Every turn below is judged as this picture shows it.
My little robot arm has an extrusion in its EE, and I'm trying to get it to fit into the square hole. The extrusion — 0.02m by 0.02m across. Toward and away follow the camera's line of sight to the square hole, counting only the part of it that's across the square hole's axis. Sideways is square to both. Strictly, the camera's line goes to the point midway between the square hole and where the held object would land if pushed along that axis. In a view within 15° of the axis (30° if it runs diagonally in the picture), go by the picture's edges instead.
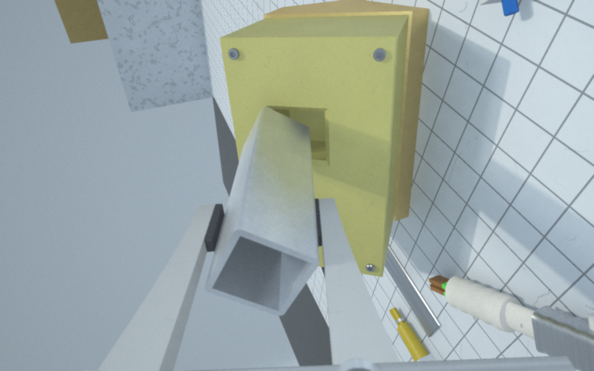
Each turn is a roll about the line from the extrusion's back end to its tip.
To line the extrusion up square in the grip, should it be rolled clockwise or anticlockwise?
Anticlockwise
